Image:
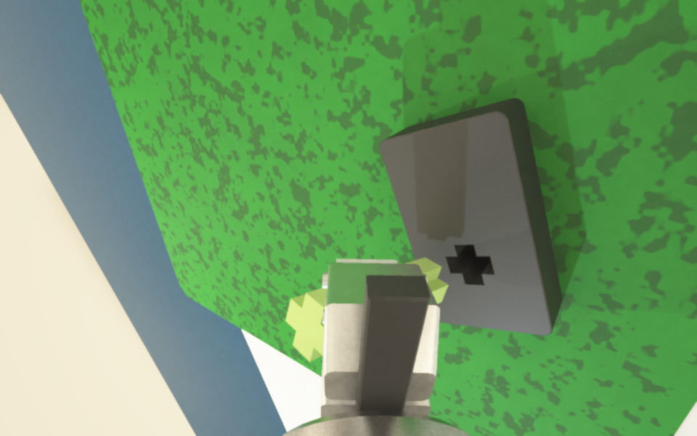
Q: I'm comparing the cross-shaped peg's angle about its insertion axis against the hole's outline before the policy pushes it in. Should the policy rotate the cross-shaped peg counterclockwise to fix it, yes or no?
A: Yes.
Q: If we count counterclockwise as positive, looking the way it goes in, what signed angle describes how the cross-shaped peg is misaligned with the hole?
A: -28°
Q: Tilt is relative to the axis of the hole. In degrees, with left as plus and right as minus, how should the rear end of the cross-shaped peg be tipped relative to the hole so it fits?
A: -15°
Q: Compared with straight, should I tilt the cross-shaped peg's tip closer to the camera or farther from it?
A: Closer to the camera.
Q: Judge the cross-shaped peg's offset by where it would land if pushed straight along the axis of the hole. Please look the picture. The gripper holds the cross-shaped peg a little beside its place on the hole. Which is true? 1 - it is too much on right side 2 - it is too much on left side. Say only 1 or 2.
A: 2
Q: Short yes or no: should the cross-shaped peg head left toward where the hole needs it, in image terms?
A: No
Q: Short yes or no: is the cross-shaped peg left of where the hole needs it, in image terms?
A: Yes
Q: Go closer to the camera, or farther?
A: Closer.
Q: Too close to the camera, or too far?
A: Too far.
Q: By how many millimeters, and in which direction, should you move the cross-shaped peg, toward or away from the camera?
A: 13 mm toward the camera
